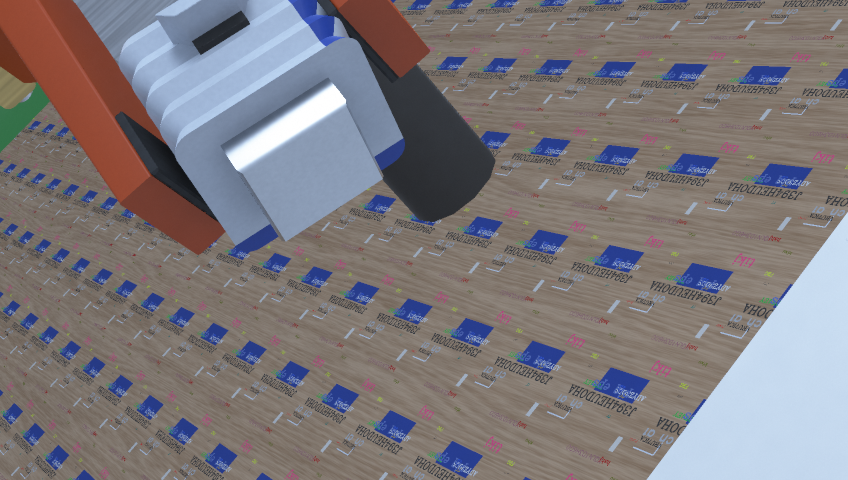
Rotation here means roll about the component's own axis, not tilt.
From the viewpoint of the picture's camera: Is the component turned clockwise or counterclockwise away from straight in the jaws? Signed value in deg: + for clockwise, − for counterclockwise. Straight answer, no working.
13
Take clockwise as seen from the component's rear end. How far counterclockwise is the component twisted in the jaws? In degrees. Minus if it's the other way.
13
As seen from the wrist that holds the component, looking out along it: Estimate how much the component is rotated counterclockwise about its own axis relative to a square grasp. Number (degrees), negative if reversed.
13
